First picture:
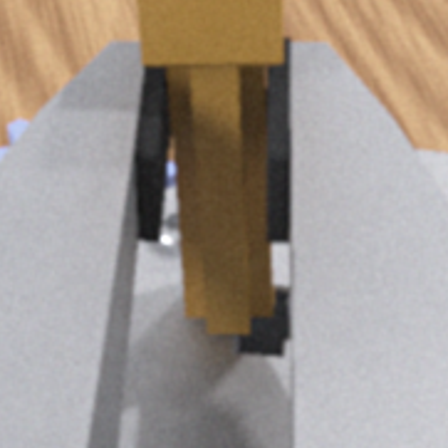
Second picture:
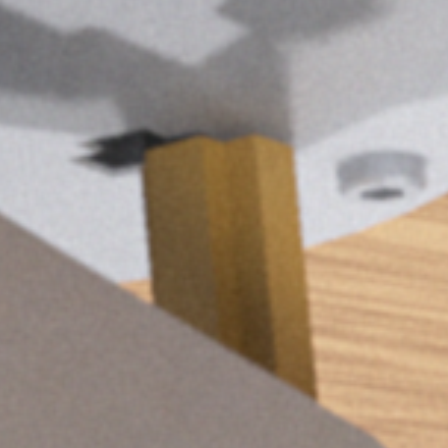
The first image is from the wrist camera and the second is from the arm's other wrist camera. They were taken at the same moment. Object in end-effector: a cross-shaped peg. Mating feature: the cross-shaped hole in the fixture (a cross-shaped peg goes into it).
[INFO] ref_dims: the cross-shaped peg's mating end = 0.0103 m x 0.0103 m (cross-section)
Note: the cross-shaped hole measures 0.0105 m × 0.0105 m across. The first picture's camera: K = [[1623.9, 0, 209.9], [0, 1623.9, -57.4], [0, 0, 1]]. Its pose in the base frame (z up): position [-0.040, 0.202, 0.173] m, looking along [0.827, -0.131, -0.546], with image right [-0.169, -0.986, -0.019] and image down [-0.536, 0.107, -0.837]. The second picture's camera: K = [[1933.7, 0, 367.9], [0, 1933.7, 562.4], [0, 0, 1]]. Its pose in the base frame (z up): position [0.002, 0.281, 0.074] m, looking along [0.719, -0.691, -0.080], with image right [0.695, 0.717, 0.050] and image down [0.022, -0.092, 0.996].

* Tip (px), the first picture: (229, 302)
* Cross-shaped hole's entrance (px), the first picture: (263, 318)
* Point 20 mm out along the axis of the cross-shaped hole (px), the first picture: (263, 189)
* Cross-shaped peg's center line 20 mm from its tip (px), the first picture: (222, 167)
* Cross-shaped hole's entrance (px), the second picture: (154, 155)
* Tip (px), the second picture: (216, 156)
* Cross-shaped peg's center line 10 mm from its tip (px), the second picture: (229, 293)
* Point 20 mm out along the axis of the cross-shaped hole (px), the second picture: (165, 429)
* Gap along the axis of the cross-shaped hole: 0.4 mm
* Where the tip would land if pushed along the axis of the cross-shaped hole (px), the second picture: (216, 150)
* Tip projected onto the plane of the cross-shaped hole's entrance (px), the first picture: (229, 305)

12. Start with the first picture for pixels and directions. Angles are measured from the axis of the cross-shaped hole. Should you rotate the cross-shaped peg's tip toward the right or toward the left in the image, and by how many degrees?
Toward the left, 2°

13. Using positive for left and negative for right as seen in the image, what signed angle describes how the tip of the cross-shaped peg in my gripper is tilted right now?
-2°

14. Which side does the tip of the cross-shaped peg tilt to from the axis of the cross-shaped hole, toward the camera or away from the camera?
Toward

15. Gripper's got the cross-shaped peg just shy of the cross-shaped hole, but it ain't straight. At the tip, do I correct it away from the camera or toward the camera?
Away

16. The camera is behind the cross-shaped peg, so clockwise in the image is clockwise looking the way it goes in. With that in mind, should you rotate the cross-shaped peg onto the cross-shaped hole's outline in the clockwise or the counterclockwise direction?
Rotate it in the clockwise direction.

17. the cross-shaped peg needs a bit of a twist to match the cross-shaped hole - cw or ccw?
cw

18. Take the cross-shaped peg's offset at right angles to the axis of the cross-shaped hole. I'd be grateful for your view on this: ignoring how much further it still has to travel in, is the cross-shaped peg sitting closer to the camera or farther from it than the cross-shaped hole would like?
farther

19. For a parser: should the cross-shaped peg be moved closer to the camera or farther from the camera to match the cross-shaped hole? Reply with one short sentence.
It should be moved closer to the camera.

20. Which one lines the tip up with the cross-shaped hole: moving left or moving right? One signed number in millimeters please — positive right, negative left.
4.0
